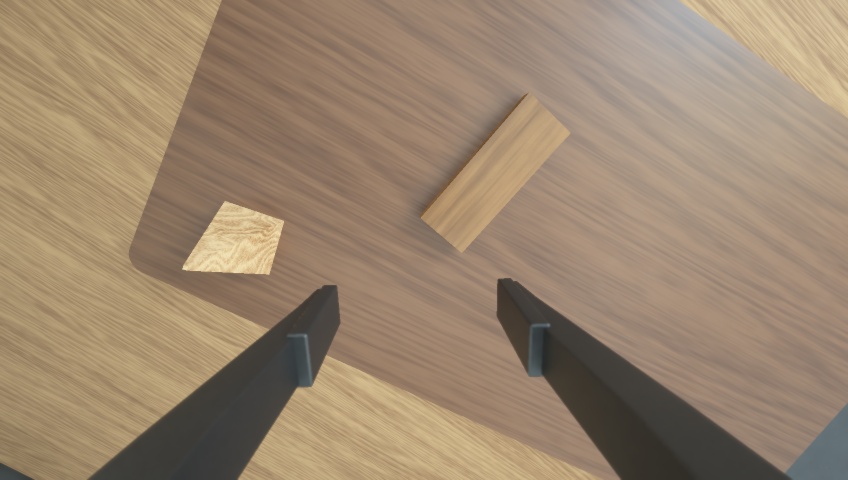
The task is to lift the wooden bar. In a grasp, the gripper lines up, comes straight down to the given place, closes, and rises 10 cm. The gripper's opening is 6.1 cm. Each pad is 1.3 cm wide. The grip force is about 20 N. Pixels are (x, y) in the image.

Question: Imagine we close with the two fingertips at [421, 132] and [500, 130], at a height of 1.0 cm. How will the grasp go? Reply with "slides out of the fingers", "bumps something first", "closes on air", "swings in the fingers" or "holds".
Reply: bumps something first
